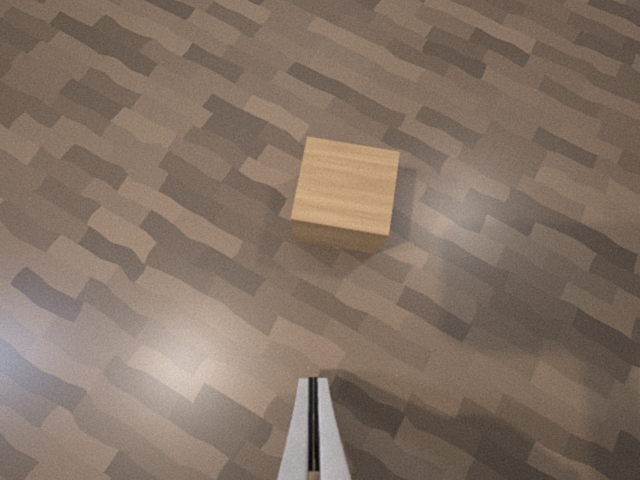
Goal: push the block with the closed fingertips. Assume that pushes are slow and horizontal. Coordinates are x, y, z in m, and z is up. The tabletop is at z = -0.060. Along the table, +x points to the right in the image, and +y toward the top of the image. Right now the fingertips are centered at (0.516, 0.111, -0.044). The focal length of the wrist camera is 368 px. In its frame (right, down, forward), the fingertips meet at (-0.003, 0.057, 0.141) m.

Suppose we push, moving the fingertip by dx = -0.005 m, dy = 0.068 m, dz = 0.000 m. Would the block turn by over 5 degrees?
Yes.

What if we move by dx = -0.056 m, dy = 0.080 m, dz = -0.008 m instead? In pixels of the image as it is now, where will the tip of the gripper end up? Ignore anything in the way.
(191, 199)

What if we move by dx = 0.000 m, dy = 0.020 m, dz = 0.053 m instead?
(313, 335)

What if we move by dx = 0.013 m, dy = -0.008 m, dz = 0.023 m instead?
(352, 425)

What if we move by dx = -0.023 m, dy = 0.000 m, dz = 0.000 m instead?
(252, 388)

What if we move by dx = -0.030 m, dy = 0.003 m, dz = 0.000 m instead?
(234, 381)
